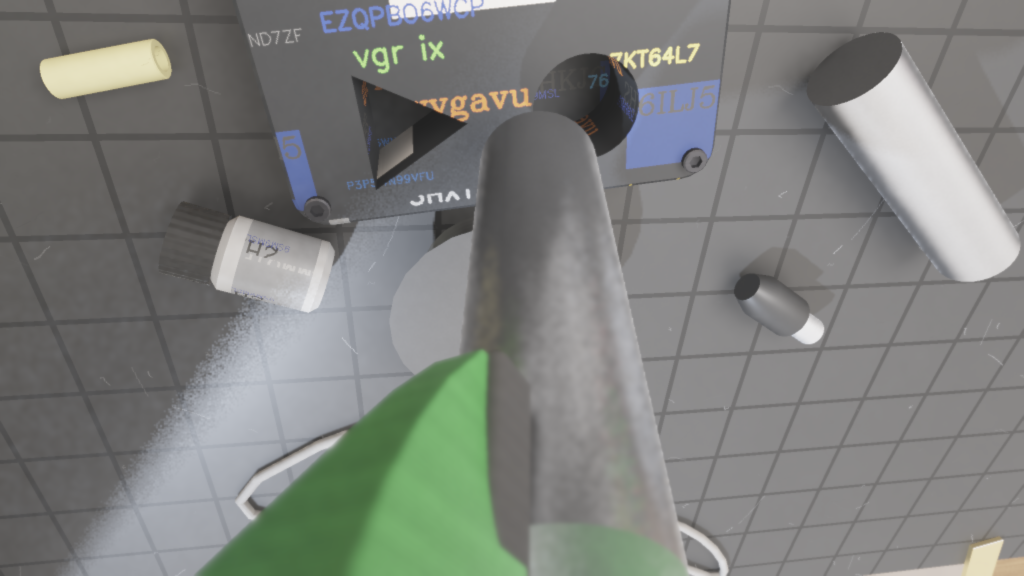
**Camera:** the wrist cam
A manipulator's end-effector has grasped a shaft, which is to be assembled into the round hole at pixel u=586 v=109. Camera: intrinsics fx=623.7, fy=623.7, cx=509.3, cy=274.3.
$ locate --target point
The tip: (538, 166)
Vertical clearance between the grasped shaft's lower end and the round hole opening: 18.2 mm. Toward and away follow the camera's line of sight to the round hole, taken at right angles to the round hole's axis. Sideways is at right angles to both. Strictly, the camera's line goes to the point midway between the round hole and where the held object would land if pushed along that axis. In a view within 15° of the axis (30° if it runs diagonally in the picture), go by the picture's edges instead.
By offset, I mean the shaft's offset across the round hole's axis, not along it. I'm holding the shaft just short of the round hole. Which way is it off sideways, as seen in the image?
Left.

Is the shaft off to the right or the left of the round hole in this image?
The left

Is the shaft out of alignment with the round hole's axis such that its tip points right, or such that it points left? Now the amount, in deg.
Right, 9 degrees

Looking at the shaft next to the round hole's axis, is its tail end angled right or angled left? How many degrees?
Left, 9 degrees

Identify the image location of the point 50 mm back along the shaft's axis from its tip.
(546, 330)

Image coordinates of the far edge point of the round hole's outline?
(608, 151)

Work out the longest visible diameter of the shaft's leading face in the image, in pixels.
116 px

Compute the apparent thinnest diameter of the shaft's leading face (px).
104 px

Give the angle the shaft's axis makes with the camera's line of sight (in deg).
27 degrees

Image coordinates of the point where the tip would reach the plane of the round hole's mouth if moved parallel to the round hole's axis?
(524, 134)

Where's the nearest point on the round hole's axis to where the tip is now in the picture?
(607, 138)
